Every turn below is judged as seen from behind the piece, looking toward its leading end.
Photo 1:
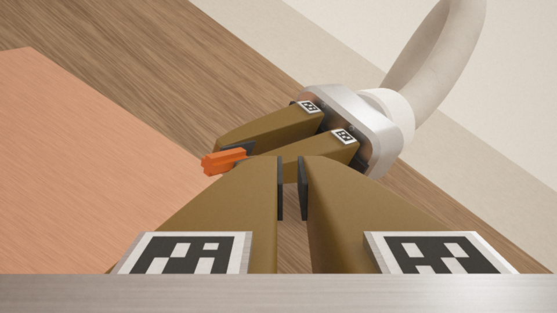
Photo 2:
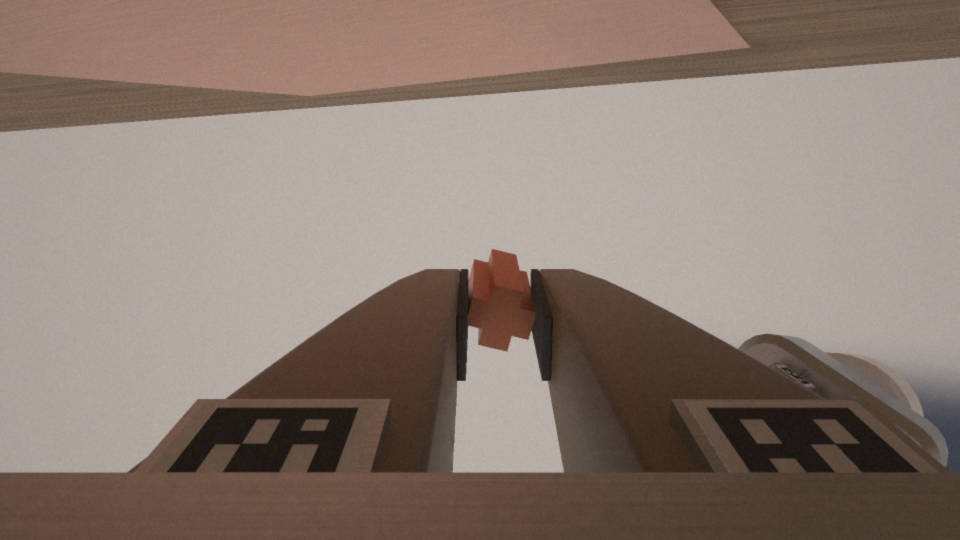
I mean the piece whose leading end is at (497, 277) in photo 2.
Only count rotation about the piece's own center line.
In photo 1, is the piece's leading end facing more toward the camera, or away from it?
toward

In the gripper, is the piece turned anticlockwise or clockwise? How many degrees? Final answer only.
clockwise, 14°
